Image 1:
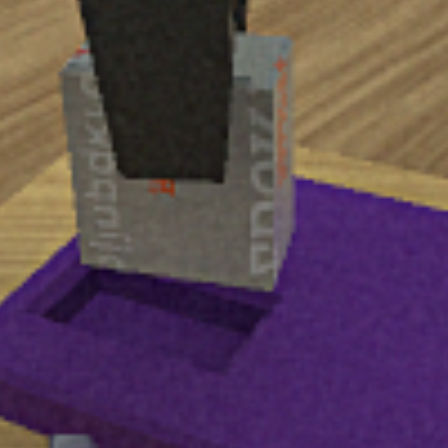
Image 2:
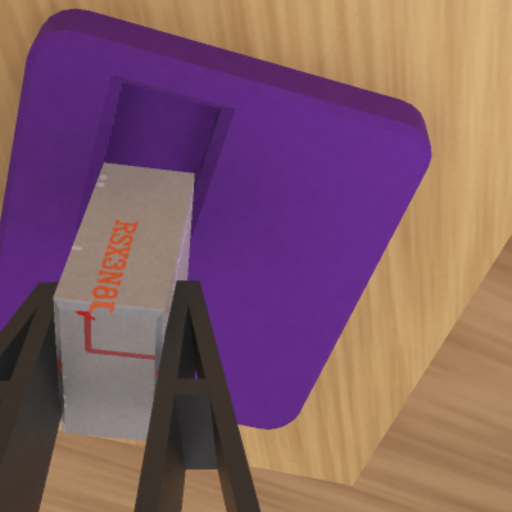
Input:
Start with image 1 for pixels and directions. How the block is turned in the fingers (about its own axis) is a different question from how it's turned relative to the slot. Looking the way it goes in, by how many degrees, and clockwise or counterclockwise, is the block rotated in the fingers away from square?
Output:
It's rotated 8° clockwise away from square.
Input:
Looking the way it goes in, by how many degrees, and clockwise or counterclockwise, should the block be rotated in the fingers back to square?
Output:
It should be rotated 8° counterclockwise back to square.
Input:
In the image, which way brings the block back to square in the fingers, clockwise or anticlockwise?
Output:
anticlockwise
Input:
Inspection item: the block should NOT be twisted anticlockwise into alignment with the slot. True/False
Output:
True
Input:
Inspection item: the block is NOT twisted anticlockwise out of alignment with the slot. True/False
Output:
False
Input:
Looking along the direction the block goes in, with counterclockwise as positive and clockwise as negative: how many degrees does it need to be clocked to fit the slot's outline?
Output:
-11°
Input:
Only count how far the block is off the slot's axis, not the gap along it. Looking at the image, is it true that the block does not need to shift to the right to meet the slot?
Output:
Yes
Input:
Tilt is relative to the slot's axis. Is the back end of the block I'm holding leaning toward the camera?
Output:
Yes.
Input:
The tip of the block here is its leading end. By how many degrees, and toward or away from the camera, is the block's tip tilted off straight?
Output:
2 degrees, away from the camera.
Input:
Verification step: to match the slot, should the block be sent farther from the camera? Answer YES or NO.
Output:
YES
